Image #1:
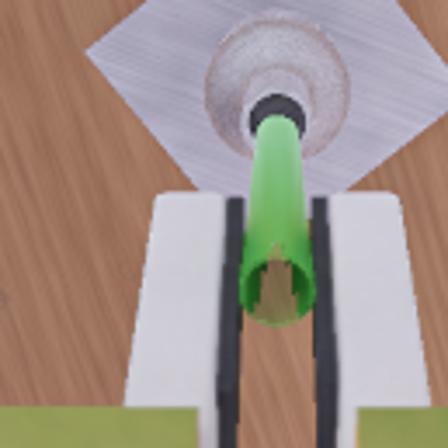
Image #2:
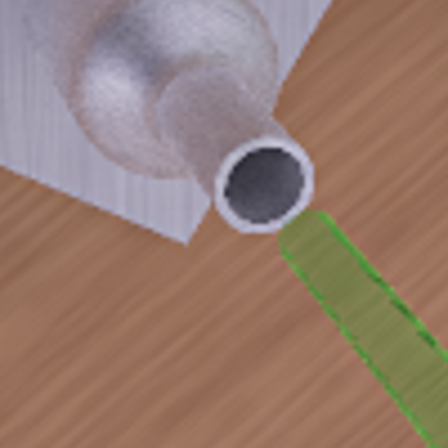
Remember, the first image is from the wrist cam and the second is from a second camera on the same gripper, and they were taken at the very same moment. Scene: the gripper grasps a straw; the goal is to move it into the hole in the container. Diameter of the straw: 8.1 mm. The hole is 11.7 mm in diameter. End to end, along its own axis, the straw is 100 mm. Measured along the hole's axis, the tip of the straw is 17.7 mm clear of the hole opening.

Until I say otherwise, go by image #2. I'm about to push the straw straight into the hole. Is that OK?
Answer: Yes. It's lined up and straight, so slide it straight in.
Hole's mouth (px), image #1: [277, 122]
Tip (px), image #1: [277, 136]
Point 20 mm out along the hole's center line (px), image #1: [277, 138]
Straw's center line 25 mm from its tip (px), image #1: [277, 161]
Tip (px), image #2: [306, 237]
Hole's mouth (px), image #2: [264, 185]
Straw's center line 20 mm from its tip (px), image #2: [362, 304]
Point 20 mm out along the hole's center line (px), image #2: [312, 244]
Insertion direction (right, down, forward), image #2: [-0.42, -0.41, 0.81]
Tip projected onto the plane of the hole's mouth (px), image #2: [264, 185]
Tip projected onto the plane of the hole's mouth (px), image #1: [277, 122]
